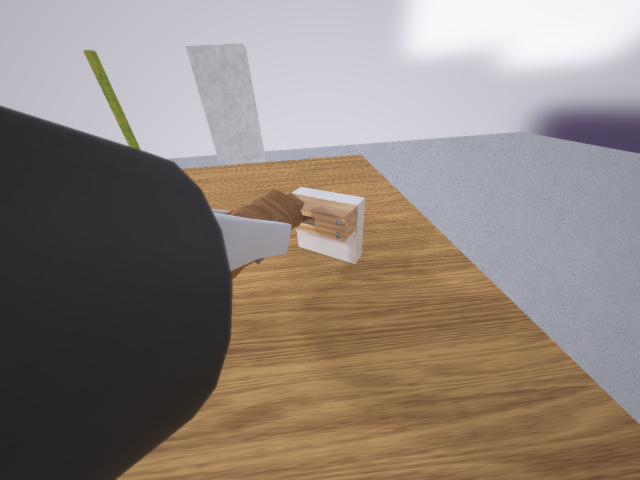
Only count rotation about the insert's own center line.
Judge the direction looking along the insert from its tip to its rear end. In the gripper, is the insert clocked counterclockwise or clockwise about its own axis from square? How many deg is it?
26 degrees counterclockwise
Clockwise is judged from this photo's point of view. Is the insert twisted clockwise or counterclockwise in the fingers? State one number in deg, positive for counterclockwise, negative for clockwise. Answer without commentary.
-26
